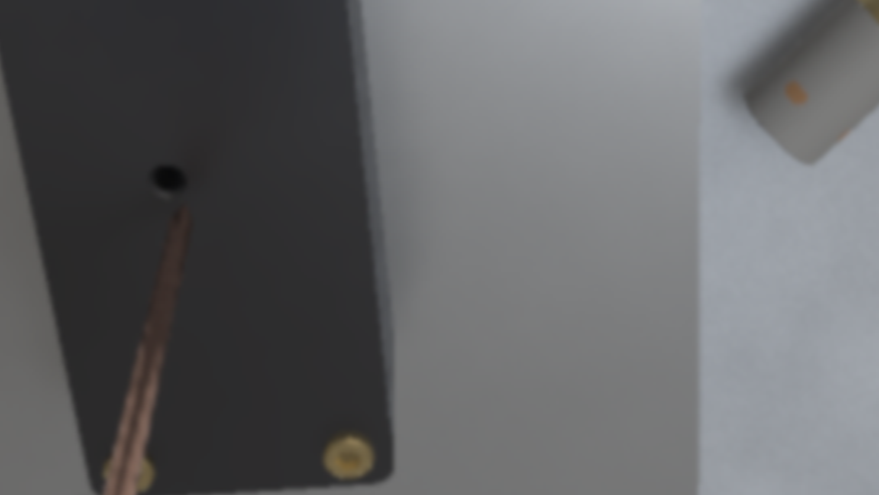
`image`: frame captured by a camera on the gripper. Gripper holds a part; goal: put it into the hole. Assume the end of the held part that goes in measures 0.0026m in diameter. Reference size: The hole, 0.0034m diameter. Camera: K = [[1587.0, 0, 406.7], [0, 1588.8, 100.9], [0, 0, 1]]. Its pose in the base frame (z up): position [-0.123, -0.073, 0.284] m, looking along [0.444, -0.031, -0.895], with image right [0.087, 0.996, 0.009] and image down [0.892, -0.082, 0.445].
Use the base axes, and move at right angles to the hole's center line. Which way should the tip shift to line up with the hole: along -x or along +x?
-x
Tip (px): [185, 204]
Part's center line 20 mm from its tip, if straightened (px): [162, 304]
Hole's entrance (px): [167, 181]

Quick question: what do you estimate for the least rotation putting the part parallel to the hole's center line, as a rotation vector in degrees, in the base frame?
[0, 0, 0]
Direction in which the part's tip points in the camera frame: [-0.01, -0.45, 0.89]

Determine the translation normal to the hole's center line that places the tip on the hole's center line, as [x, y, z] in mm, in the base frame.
[-2.1, -1.9, 0.0]
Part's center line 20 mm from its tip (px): [162, 305]

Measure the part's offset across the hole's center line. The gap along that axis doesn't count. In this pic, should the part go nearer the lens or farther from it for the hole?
Nearer

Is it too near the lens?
No
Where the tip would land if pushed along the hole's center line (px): [187, 196]
